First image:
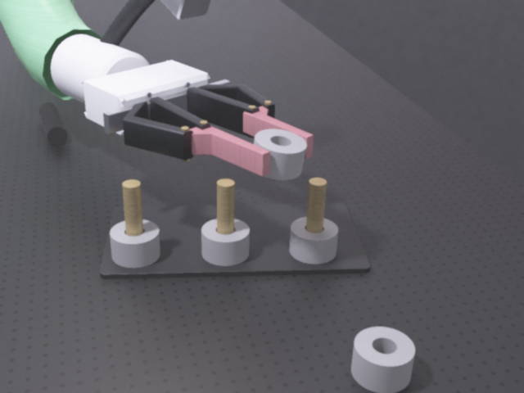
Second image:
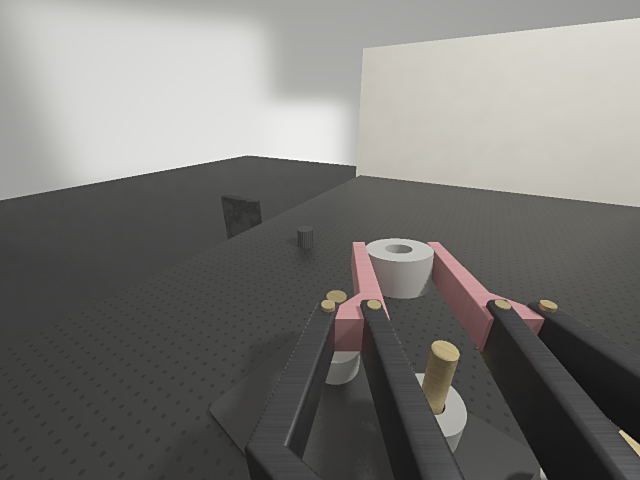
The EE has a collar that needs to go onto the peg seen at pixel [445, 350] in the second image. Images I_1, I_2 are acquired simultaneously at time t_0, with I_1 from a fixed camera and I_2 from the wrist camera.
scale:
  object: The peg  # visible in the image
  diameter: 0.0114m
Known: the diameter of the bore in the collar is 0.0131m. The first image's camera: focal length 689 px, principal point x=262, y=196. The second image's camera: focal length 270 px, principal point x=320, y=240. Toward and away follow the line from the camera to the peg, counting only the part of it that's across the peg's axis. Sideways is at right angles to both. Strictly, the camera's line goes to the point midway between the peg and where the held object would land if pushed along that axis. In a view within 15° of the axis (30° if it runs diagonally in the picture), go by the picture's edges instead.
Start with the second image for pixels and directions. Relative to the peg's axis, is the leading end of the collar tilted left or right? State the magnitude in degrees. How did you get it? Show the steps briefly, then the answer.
Leading end at x=396, y=282
10 mm back along its center line: x=397, y=264
If it were straight, that would be at x=399, y=265
The difference has a component of 2.1 px left
At about 2.1 px/mm, that's 2.1 / 2.1 = 1.0 mm
Its top leans asin(1.0 / 10) = 6° that way, so its leading end points right
Answer: right, 6 deg
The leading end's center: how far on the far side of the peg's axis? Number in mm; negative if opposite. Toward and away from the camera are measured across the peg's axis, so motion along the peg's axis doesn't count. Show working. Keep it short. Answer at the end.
The second image: leading end at x=396, y=282, peg at x=445, y=350
The first image: leading end at x=275, y=167, peg at x=225, y=182
Let g be the gap along the axis, d the offset away from the second image's camera, and s the offset to the right in the second image
s ≈ -26.4 mm
In the second image it looks 22.2 mm out along the axis: 0.73 g + 0.68 d + 0.09 s = 22.2
In the first image it looks 9.5 mm out along the axis: 0.89 g - 0.43 d - 0.13 s = 9.5
Solving: g = 16.0 mm, d = 19.0 mm
Answer: 19.0
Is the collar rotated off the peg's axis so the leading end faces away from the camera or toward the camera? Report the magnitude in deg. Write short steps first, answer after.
If it were straight, the collar would be seen about 57° from end-on
It's seen about 63° from end-on
Its top leans 63 - 57 = 6° away from the camera, so its leading end points toward the camera
Answer: toward, 6 deg
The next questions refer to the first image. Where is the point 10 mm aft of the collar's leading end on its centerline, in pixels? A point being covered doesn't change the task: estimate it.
x=278, y=153
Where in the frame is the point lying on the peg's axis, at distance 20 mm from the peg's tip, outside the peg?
x=225, y=153
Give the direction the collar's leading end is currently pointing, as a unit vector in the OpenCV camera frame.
[-0.15, 0.85, 0.51]
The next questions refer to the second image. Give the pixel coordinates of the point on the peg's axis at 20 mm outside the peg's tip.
x=455, y=314
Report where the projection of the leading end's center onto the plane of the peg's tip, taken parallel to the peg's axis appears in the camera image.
x=393, y=307
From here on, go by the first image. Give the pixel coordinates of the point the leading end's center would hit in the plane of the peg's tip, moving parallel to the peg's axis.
x=275, y=190
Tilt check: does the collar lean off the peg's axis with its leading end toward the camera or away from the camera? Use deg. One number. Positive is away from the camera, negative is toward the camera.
3
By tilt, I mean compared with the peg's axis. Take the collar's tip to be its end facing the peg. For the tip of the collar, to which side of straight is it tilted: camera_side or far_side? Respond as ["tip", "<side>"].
["tip", "far_side"]
